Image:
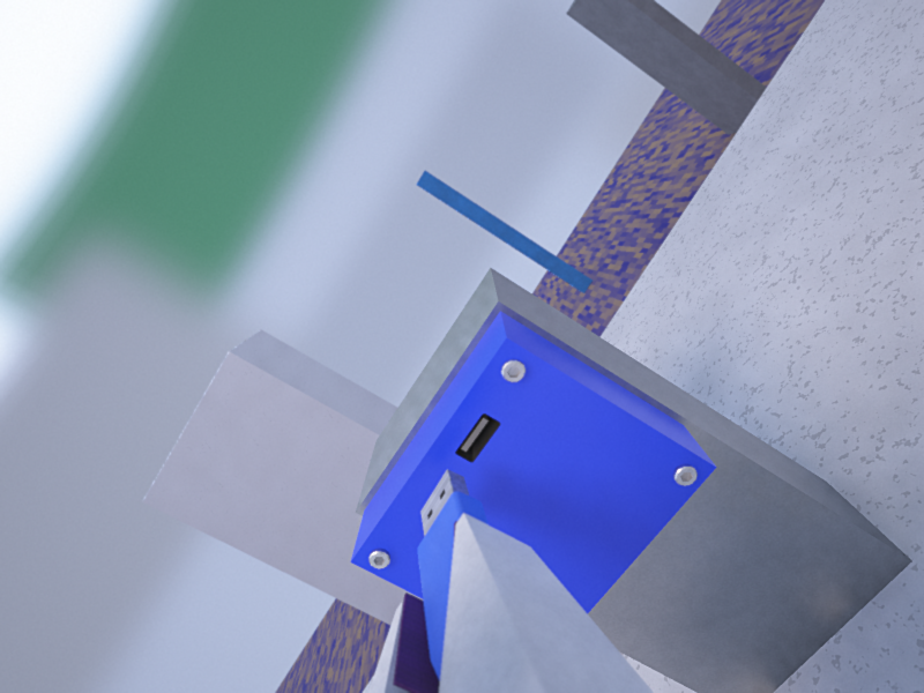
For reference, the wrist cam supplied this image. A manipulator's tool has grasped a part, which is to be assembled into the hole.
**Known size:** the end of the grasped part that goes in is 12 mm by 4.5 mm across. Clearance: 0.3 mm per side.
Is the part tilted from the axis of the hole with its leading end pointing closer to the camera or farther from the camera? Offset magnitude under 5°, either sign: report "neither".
neither

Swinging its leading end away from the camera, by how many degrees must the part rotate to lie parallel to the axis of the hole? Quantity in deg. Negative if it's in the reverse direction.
-1

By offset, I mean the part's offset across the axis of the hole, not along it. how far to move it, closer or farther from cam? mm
closer, 8.2 mm

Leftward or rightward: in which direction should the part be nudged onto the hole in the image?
Rightward

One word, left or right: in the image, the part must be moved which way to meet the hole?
right

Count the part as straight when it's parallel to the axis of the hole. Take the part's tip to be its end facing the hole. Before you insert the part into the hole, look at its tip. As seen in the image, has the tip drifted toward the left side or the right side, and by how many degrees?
The left side, 8 degrees

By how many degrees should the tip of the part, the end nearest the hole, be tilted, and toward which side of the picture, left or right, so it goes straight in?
8° to the right

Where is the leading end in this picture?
[442, 494]

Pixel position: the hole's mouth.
[477, 438]

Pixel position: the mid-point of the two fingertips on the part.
[461, 574]

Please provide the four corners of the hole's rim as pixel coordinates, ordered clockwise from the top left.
[483, 412], [502, 423], [472, 463], [454, 453]

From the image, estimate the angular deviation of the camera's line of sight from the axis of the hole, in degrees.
28

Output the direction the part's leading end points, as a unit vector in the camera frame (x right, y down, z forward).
[-0.15, -0.30, 0.94]

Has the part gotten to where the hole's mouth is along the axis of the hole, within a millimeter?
No

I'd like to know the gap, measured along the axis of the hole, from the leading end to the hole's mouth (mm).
10.8

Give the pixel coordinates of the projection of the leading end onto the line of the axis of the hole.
[479, 461]

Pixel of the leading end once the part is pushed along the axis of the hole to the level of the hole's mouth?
[443, 468]
